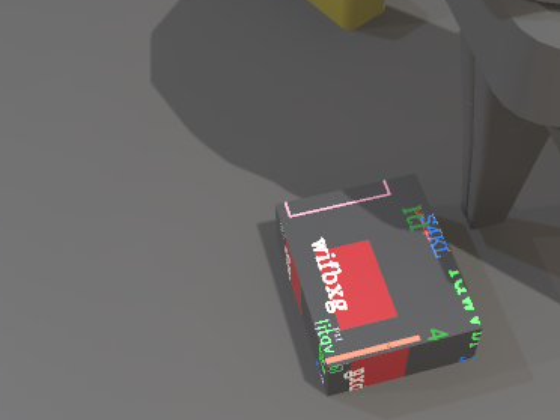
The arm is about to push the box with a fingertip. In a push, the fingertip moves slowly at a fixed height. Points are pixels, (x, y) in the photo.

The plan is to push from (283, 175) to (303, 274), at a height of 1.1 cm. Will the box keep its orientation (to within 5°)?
No
